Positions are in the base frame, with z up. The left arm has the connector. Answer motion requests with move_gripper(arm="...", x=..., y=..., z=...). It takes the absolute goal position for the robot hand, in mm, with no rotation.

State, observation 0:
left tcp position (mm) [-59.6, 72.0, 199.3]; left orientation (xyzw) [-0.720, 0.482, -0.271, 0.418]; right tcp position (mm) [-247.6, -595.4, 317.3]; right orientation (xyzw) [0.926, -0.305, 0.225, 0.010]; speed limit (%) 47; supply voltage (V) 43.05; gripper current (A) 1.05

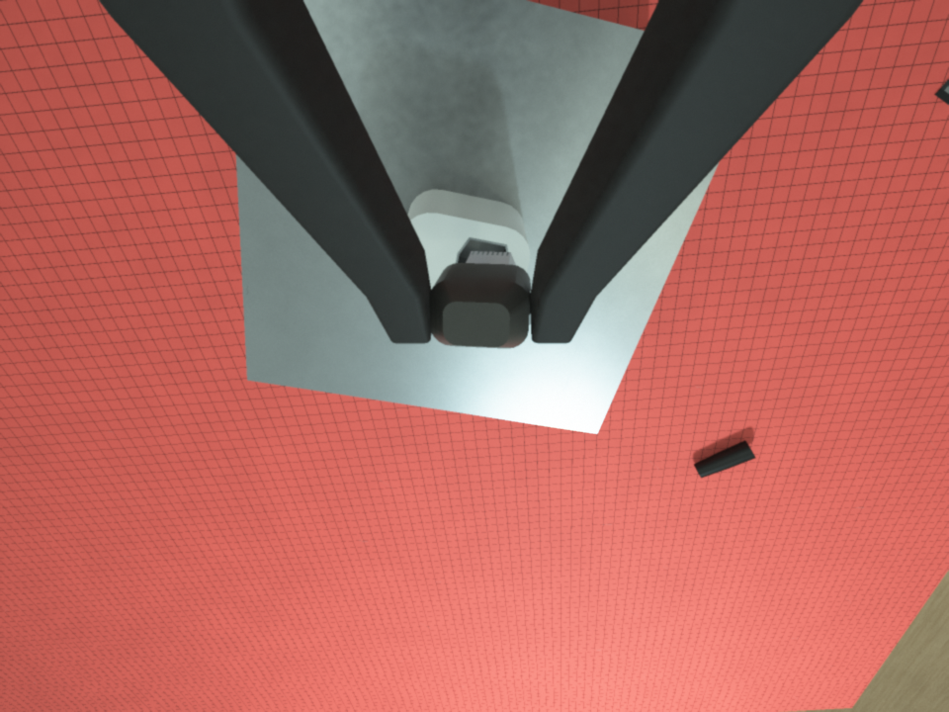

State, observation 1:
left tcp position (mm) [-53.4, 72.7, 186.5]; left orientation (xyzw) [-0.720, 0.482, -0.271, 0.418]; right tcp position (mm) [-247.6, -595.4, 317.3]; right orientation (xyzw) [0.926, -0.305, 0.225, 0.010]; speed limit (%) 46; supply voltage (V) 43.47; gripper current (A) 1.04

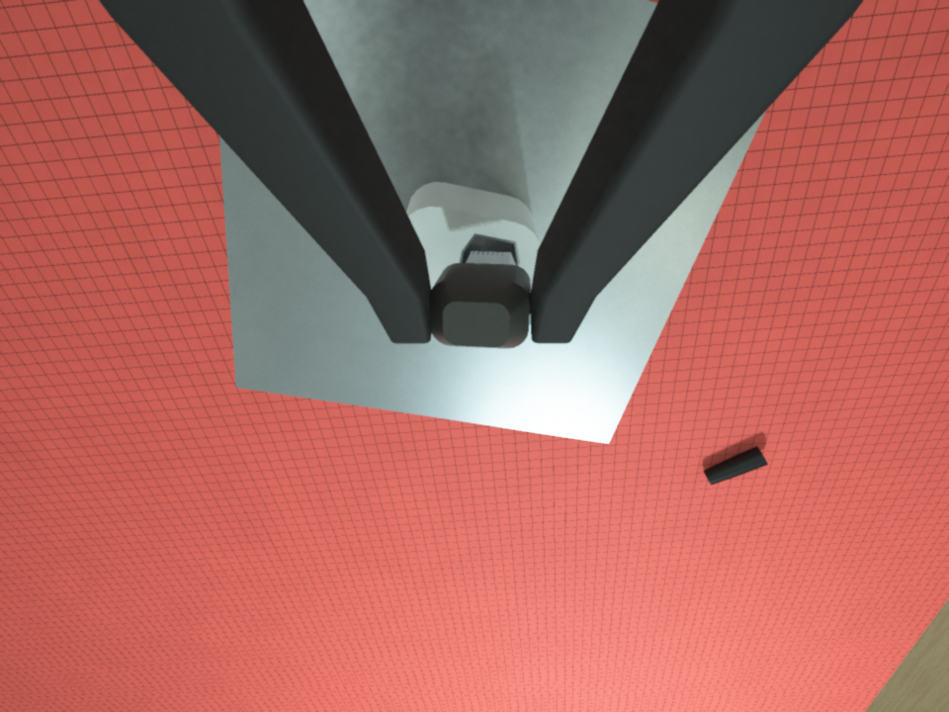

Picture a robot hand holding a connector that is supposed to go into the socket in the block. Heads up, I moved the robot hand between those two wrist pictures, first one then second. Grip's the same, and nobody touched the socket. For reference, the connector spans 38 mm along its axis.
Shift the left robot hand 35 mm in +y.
move_gripper(arm="left", x=-53.4, y=107.7, z=186.5)
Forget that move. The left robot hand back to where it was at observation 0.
move_gripper(arm="left", x=-59.6, y=72.0, z=199.3)
